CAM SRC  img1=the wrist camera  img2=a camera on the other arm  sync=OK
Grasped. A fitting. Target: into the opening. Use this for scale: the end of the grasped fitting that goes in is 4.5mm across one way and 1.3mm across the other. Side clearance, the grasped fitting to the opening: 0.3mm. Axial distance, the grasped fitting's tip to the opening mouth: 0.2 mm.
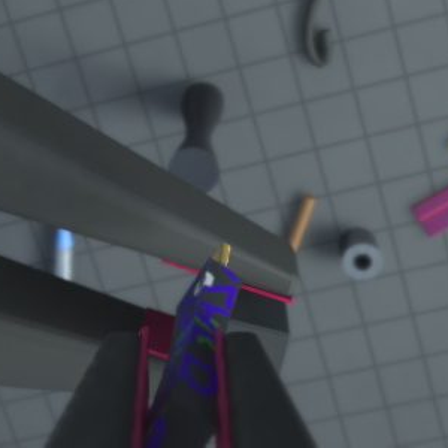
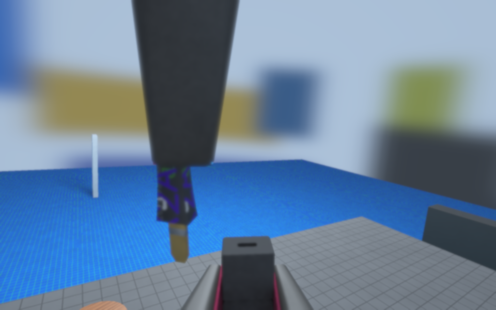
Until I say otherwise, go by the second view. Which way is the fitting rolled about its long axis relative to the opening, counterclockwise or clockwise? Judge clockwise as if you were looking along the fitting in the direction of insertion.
Clockwise
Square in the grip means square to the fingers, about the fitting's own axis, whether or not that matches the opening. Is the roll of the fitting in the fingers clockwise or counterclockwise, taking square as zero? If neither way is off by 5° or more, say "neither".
Clockwise
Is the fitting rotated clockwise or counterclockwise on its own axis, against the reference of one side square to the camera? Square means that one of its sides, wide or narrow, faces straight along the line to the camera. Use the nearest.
Clockwise
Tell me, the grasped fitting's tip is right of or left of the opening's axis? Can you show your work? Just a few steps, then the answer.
Tip at [180, 261], opening at [247, 244]
Gap along the axis ≈ 0.2 mm
Pushed straight in, it lands at [180, 262]
Its miss has a component of 66.8 px left
Scale that way ≈ 3.99 px/mm
Offset = 66.8 / 3.99 = 16.7 mm
Answer: Left
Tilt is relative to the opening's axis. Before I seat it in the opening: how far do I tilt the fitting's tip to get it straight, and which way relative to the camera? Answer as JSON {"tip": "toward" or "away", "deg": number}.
{"tip": "toward", "deg": 6}
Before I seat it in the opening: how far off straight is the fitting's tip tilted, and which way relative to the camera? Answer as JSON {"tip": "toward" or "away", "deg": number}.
{"tip": "away", "deg": 6}
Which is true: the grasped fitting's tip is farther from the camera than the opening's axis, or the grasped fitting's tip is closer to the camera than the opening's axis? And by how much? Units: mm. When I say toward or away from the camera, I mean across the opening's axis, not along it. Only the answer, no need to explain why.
6.0 mm closer
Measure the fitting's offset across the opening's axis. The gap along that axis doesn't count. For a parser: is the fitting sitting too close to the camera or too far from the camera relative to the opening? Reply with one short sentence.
It is too close to the camera.
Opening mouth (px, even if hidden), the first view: [244, 371]
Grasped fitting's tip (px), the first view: [220, 251]
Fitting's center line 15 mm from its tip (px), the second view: [176, 203]
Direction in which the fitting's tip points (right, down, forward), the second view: [0.00, 0.96, 0.26]
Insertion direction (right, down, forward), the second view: [0.00, 0.99, 0.17]
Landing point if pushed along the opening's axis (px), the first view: [220, 250]
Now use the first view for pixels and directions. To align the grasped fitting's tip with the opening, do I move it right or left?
Right
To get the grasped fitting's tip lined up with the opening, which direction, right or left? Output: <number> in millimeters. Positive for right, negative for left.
3.2
